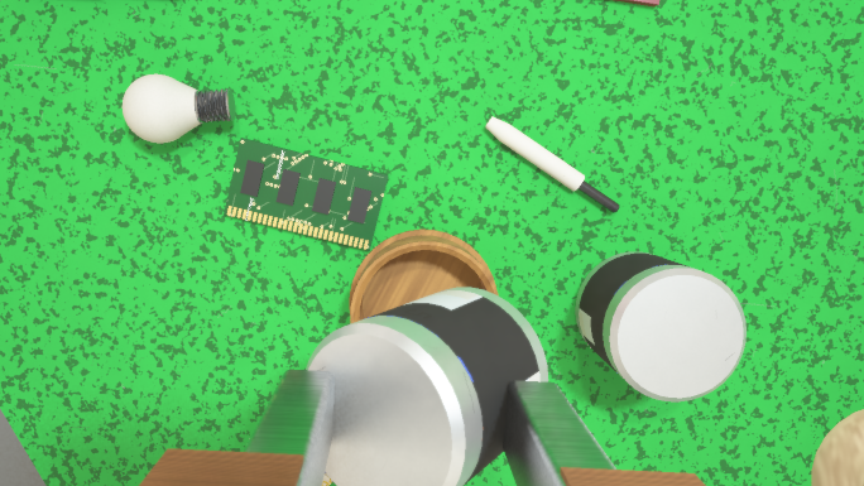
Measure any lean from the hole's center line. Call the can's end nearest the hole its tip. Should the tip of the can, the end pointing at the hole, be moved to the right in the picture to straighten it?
No
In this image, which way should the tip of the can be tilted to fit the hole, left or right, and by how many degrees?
Left, 34 degrees
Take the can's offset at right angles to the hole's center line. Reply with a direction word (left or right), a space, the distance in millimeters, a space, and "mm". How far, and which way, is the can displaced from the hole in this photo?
right 11.6 mm
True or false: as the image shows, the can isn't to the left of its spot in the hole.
True
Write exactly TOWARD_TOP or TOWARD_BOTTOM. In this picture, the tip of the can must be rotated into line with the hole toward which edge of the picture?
TOWARD_BOTTOM
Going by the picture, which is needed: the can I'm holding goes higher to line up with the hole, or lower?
higher
